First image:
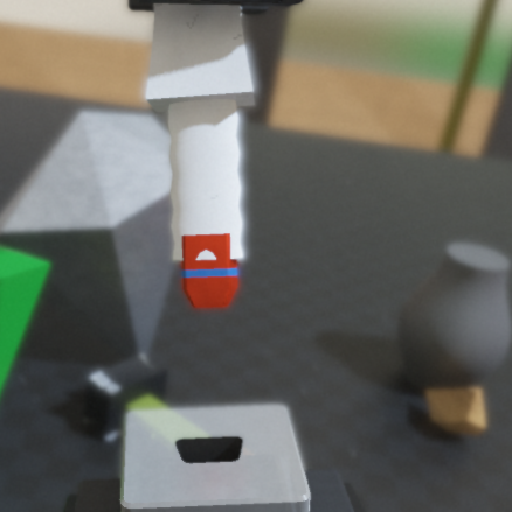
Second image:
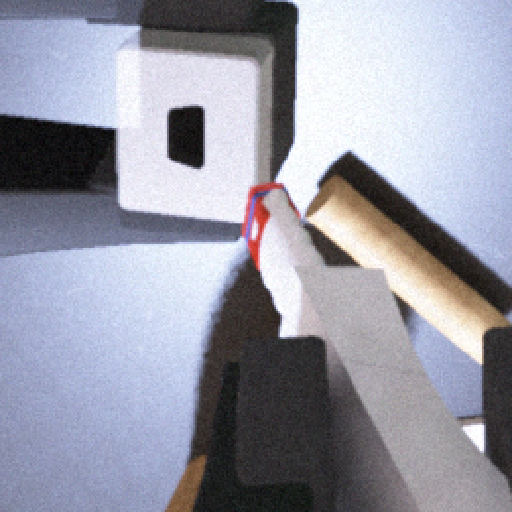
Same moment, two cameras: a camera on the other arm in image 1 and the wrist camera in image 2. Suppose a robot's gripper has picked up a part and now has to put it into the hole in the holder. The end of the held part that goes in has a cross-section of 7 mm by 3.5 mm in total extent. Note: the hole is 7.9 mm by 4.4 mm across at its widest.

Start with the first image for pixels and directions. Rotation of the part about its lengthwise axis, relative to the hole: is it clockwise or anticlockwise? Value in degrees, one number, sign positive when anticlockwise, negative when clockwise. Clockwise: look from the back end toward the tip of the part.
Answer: -8
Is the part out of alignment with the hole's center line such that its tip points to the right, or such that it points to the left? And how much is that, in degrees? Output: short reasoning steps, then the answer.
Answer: Tip at (209, 307)
30 mm back along its center line: (200, 60)
If it were straight, that would be at (203, 55)
The difference has a component of 3.5 px to the left
At about 8.97 px/mm, that's 3.5 / 8.97 = 0.4 mm
Its back end leans asin(0.4 / 30) = 1° that way, so its tip points to the right
Answer: right, 1°
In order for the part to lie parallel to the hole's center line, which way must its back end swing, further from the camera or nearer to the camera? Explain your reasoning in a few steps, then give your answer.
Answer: If it were straight, the part would be seen about 60° from end-on
It's seen about 87° from end-on
Its back end leans 87 - 60 = 27° further from the camera, so its tip points nearer to the camera
Answer: nearer
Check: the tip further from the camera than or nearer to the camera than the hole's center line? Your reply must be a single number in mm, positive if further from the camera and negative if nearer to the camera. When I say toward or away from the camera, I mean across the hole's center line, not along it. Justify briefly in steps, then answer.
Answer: The first image: tip at (209, 307), hole at (209, 449)
The second image: tip at (256, 202), hole at (185, 136)
Let g be the gap along the axis, d the offset away from the first image's camera, and s the offset to the right in the first image
s ≈ 0.3 mm
In the first image it looks 16.7 mm out along the axis: 0.76 g + 0.65 d = 16.7
In the second image it looks 9.9 mm across the axis (right is positive): 0.87 d + 0.5 s = 9.9
Solving: g = 12.4 mm, d = 11.2 mm
Answer: 11.2
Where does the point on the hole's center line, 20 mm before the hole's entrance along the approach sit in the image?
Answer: (206, 297)
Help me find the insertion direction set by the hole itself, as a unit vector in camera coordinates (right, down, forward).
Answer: [0.05, 0.89, 0.45]
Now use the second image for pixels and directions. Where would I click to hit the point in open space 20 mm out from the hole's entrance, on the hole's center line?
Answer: (128, 214)
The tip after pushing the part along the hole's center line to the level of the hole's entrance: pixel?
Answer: (282, 154)
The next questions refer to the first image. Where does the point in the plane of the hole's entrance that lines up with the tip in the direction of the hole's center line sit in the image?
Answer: (211, 391)
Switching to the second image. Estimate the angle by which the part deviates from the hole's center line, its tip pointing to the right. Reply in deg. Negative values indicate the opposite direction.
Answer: -27
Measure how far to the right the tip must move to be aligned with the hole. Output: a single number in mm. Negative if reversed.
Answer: -11.2
